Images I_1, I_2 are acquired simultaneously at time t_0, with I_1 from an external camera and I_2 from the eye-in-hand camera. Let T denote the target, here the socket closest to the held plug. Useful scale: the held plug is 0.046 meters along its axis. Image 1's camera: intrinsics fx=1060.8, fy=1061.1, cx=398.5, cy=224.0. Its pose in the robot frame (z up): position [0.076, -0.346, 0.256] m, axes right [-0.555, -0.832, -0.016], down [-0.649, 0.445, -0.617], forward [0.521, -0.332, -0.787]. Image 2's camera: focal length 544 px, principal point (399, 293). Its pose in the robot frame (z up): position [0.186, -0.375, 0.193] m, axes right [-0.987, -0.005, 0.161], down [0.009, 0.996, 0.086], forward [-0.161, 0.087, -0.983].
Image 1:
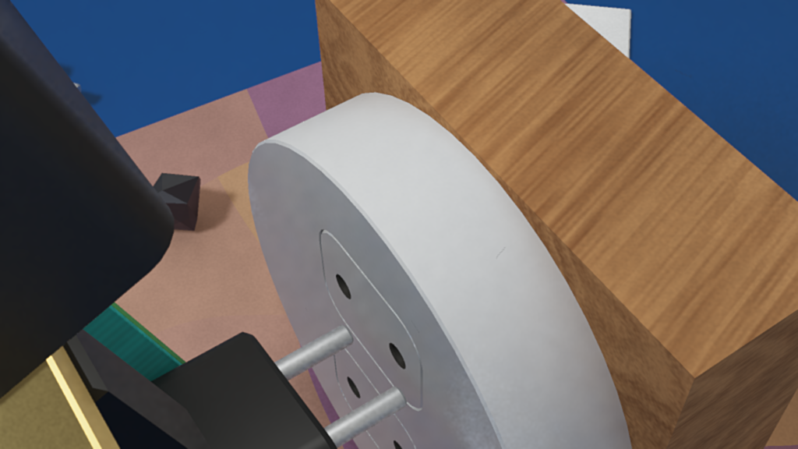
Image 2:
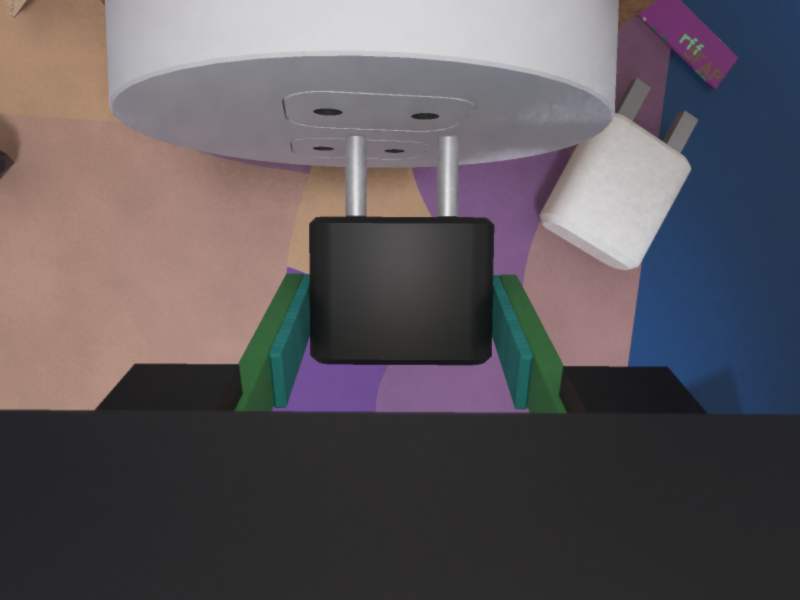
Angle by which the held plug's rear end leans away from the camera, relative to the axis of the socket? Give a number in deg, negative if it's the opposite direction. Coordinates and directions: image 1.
0

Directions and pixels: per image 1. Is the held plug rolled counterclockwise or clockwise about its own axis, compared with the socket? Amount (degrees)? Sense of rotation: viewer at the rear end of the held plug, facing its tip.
counterclockwise, 9 degrees

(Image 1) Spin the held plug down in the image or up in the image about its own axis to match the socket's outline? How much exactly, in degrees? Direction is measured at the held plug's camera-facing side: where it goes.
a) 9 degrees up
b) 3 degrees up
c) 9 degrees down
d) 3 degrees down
c

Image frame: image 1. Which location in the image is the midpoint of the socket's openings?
(369, 320)

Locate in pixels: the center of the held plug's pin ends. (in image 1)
(374, 363)

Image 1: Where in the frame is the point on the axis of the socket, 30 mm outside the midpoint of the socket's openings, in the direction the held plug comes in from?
(230, 399)

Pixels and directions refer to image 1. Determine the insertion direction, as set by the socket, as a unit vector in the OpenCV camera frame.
[0.83, -0.44, 0.33]

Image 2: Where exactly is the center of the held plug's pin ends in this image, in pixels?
(402, 135)

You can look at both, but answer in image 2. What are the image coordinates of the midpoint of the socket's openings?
(377, 114)

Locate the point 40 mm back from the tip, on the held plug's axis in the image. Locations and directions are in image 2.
(401, 328)

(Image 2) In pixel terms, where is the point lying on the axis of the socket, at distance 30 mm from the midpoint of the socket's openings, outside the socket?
(377, 268)

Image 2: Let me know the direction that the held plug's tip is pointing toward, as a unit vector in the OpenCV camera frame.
[0.01, -1.00, -0.09]

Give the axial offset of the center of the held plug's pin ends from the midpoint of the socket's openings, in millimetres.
3 mm

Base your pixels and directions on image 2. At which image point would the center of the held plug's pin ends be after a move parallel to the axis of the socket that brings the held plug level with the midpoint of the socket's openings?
(402, 121)

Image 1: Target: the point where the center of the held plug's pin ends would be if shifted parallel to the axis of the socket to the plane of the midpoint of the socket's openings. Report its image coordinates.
(387, 356)
